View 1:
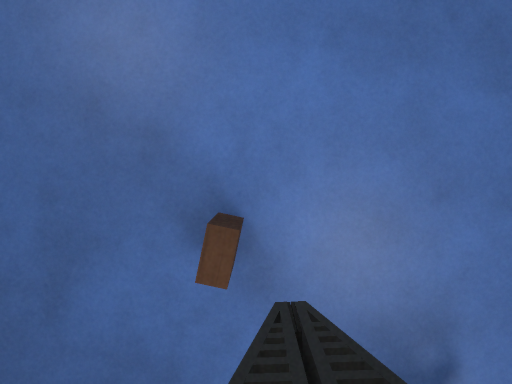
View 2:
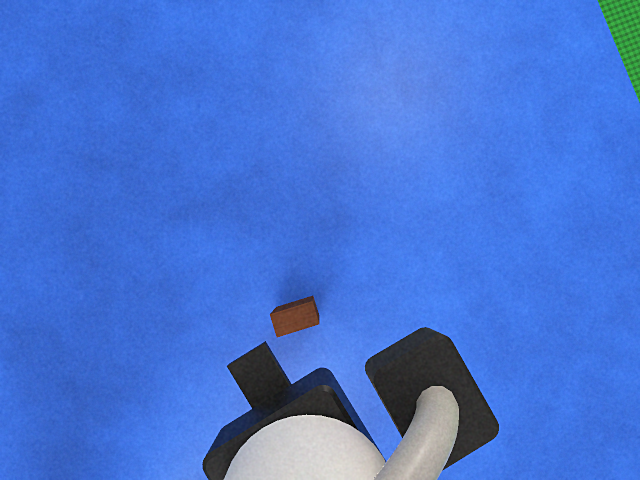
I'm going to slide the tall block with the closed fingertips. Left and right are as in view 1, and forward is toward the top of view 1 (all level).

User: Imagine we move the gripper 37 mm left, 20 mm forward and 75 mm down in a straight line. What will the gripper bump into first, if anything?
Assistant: Nothing
